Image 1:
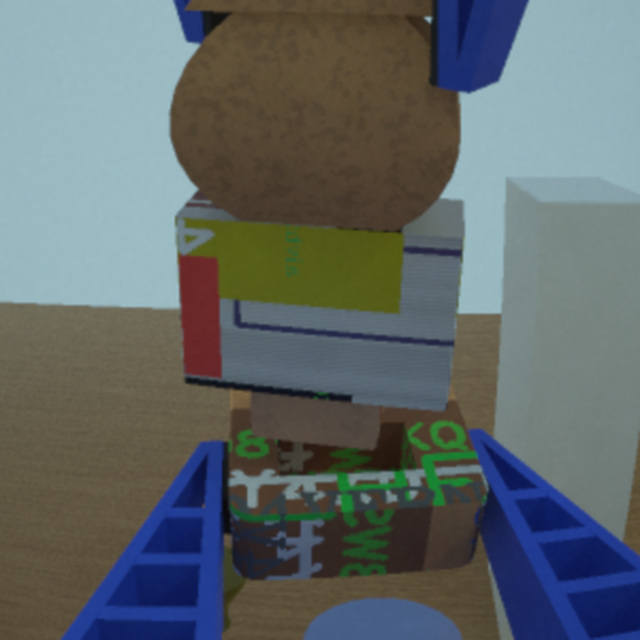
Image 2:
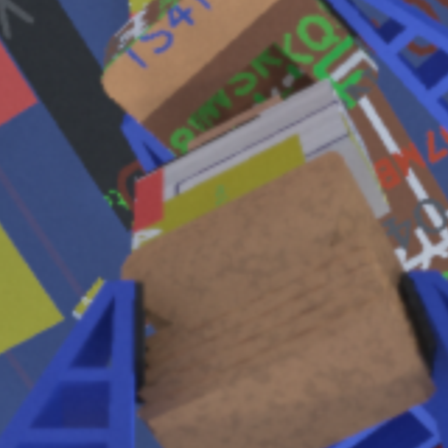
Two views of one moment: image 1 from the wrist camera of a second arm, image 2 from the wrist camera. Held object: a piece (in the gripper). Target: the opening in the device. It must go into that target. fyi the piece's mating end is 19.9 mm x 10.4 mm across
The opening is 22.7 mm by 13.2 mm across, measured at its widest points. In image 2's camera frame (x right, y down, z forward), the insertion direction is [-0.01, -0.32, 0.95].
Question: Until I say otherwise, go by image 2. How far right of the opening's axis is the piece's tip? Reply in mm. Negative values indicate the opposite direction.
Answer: -3.1
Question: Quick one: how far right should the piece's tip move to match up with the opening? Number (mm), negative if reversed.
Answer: 3.1
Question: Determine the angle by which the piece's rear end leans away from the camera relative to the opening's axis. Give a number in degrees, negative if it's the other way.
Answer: -2.1
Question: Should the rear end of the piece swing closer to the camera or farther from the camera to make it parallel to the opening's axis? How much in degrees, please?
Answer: Farther, 2.1°
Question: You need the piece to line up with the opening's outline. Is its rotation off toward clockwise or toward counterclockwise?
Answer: It's off toward clockwise.
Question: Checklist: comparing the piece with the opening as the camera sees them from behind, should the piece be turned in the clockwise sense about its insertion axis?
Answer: No
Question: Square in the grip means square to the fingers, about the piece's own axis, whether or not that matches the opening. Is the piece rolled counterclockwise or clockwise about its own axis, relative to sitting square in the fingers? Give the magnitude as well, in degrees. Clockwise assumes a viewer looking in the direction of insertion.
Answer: Counterclockwise, 29.2°
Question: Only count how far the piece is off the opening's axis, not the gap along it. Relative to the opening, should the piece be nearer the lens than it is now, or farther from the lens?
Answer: Nearer
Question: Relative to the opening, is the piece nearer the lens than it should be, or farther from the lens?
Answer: Farther
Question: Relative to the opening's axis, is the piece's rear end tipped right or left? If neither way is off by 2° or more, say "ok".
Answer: ok
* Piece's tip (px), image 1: [318, 425]
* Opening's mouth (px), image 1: [344, 448]
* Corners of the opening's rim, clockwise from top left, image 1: [276, 427], [404, 421], [417, 469], [279, 476]
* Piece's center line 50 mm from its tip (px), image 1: [325, 124]
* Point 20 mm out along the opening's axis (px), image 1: [349, 349]
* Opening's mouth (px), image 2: [253, 101]
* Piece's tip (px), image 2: [245, 138]
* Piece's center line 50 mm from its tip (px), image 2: [267, 271]
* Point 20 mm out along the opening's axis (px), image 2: [264, 146]
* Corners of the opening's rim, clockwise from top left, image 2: [188, 116], [274, 41], [318, 86], [234, 159]
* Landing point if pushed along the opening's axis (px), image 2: [242, 123]
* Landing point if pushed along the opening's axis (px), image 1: [317, 457]
